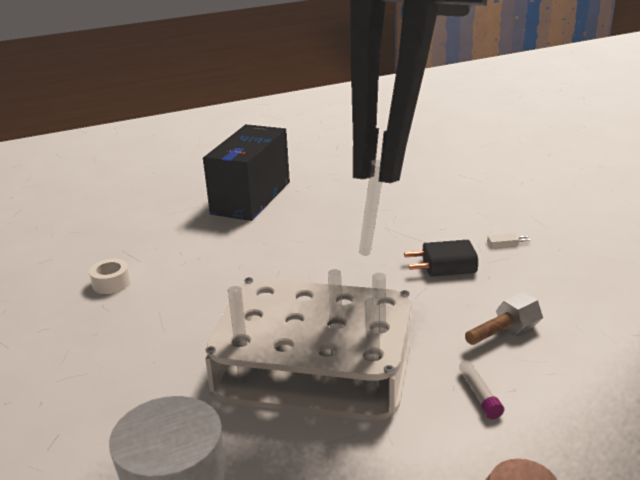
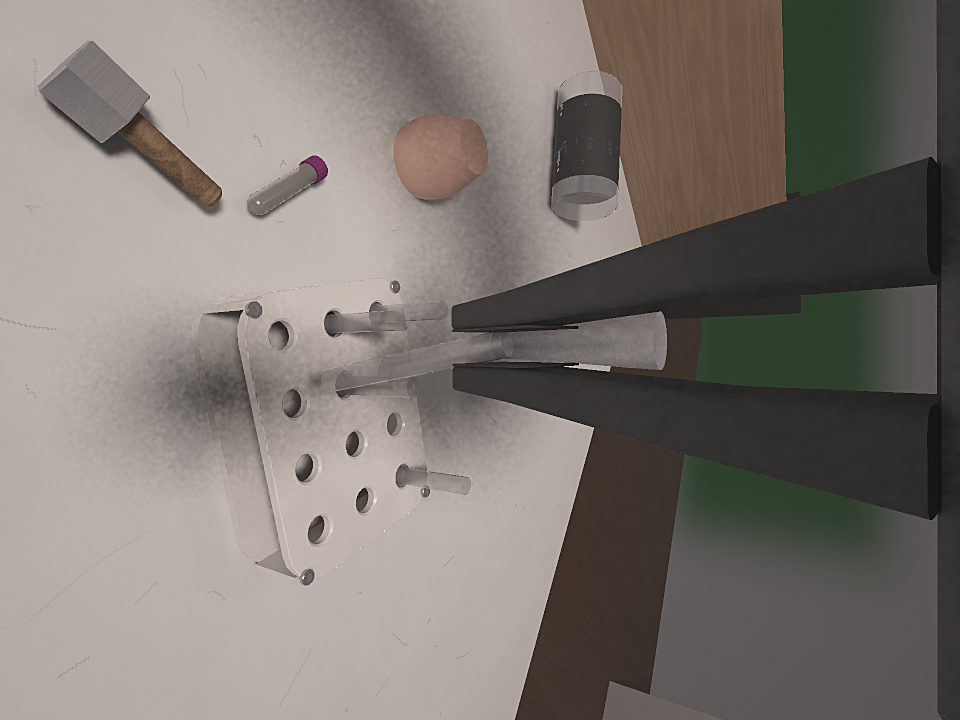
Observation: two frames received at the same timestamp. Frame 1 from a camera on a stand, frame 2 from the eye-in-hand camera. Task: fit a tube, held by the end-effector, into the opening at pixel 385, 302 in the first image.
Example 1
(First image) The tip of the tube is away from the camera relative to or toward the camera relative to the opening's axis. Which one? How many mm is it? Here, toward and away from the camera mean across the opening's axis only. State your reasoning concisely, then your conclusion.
The first image: tip at (364, 252), opening at (385, 302)
The second image: tip at (328, 380), opening at (283, 335)
Let g be the gap along the axis, d the offset away from the first image's camera, and s the offset to the right in the first image
s ≈ -13.5 mm
In the first image it looks 32.6 mm out along the axis: 0.83 g + 0.56 d + 0.01 s = 32.6
In the second image it looks 13.6 mm out along the axis: 0.61 g - 0.76 d - 0.23 s = 13.6
Solving: g = 31.6 mm, d = 11.6 mm
Final answer: 11.6 mm away
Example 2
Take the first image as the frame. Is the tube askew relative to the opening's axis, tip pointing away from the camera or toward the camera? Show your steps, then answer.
If it were straight, the tube would be seen about 60° from end-on
It's seen about 52° from end-on
Its tail end leans 60 - 52 = 8° toward the camera, so its tip points away from the camera
Final answer: Away
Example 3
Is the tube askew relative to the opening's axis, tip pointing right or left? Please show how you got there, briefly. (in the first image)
Tip at (364, 252)
50 mm back along its center line: (374, 189)
If it were straight, that would be at (363, 182)
The difference has a component of 10.6 px right
At about 1.63 px/mm, that's 10.6 / 1.63 = 6.5 mm
Its tail end leans asin(6.5 / 50) = 7° that way, so its tip points left
Final answer: Left
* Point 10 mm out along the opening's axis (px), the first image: (385, 289)
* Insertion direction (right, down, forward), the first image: [0.05, 0.87, 0.50]
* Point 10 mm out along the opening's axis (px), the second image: (300, 334)
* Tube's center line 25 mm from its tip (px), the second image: (385, 368)
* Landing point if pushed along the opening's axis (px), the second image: (270, 379)
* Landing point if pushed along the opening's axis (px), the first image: (364, 292)
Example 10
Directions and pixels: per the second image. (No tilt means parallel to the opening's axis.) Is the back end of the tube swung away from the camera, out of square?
Yes
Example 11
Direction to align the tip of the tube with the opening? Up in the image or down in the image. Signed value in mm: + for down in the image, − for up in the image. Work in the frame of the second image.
-16.7
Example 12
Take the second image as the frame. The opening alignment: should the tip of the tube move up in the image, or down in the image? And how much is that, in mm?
16.7 mm up
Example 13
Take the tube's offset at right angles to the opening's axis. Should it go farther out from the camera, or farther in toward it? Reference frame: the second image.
Farther out from the camera, 6.0 mm.
